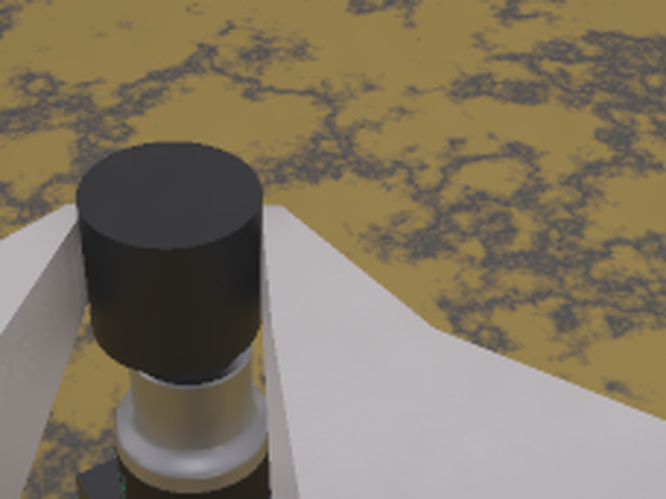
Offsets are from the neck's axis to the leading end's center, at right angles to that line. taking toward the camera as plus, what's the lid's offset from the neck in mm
+2 mm
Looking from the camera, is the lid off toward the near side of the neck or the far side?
Near side
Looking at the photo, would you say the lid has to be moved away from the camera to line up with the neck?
Yes
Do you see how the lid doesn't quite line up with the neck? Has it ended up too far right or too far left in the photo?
It's ended up too far left.
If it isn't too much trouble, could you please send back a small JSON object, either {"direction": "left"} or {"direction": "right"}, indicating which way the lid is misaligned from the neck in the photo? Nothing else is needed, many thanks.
{"direction": "left"}
